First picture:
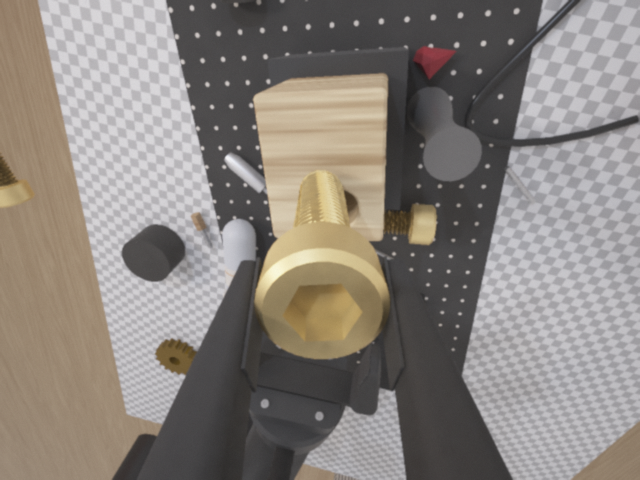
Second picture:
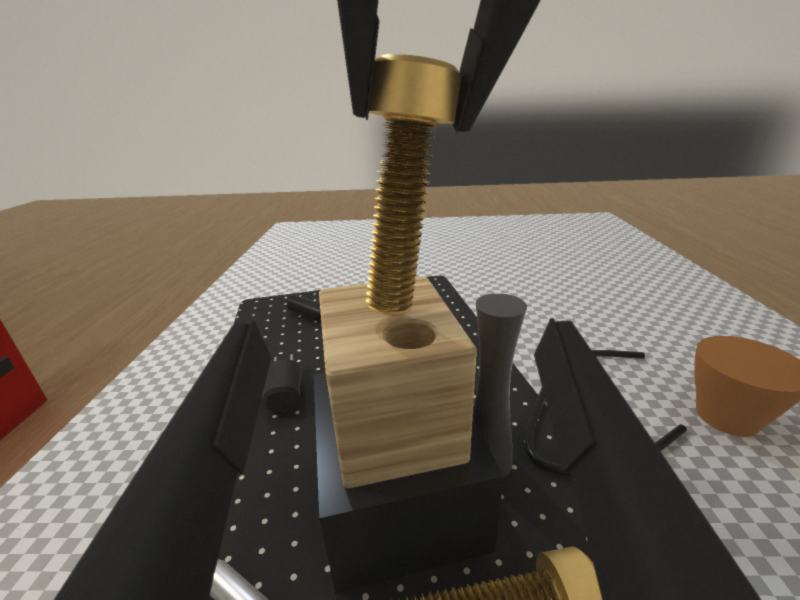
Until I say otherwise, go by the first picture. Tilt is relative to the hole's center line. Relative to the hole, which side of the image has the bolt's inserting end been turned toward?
Left

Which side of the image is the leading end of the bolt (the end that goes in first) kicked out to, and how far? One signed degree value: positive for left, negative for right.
7.9°

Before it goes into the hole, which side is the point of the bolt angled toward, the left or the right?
It's angled toward the left.

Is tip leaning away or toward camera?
away

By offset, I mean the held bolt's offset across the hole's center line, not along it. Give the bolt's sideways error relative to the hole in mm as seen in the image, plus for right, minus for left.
-10 mm

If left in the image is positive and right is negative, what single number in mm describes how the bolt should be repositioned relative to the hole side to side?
-10 mm

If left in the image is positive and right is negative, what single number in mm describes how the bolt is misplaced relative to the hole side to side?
+10 mm

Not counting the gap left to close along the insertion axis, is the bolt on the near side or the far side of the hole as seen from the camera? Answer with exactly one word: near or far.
near

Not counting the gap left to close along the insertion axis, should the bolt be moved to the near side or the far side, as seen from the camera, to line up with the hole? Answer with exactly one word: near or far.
far

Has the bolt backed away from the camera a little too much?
No
